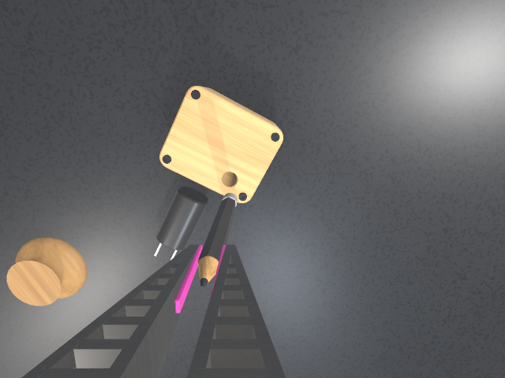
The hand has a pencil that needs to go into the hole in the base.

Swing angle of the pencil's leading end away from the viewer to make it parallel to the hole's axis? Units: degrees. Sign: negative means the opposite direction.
-1
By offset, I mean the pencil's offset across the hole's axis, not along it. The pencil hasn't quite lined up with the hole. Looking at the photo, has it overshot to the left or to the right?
It has overshot to the right.
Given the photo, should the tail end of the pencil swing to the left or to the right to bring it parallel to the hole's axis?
Right
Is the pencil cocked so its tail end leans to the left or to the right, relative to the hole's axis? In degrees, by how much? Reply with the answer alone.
2° left
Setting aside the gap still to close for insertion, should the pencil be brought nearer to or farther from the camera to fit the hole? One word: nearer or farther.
nearer
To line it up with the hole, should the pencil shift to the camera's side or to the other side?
the camera's side
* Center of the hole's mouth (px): [229, 179]
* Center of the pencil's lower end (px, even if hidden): [230, 199]
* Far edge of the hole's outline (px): [227, 186]
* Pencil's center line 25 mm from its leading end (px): [225, 213]
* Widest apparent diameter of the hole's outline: 16 px
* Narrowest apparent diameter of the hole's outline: 15 px
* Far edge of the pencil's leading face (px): [229, 204]
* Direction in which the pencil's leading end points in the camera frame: [0.03, -0.27, 0.96]
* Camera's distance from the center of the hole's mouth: 18.5 cm
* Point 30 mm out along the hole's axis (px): [225, 194]
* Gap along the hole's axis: 1.2 mm
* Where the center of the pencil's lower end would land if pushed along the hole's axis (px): [230, 198]
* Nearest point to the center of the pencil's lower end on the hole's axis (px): [229, 180]
